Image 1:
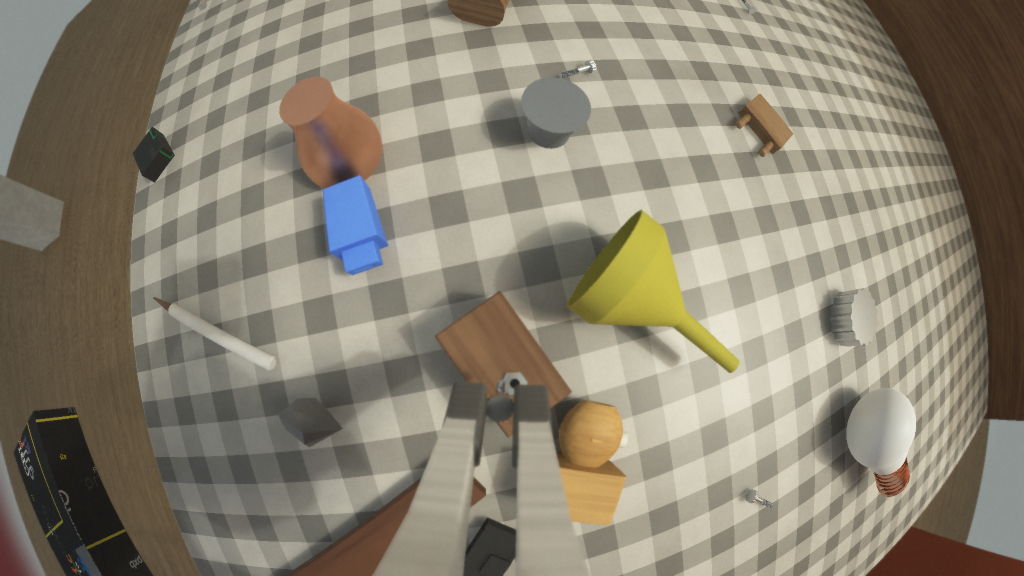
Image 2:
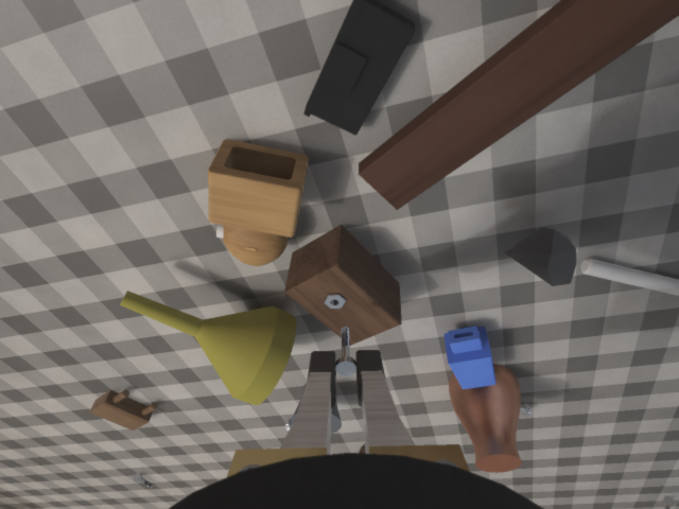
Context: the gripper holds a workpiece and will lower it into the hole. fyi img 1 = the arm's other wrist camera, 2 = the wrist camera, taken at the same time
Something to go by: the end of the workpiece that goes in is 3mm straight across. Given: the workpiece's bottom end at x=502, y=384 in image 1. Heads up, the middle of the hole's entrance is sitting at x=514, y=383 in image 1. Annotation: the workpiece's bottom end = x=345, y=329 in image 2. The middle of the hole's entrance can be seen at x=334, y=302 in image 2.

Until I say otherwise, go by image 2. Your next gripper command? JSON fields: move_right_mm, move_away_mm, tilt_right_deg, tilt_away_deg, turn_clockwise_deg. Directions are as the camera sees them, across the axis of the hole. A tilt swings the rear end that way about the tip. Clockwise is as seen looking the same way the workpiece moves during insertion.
{"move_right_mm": -4.8, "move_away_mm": -0.8, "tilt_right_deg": -3, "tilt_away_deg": 11, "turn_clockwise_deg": 0}
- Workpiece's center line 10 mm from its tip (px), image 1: x=500, y=395
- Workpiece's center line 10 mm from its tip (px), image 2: x=345, y=348
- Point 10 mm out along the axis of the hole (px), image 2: x=332, y=322
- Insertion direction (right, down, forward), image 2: [0.05, -0.68, 0.73]
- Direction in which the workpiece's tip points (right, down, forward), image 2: [-0.01, -0.53, 0.85]
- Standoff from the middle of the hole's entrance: 12.0 mm
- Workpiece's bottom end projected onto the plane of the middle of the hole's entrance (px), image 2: x=346, y=304
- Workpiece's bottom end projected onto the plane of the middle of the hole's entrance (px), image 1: x=500, y=380
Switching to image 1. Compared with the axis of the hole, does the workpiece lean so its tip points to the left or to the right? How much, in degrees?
4 degrees right
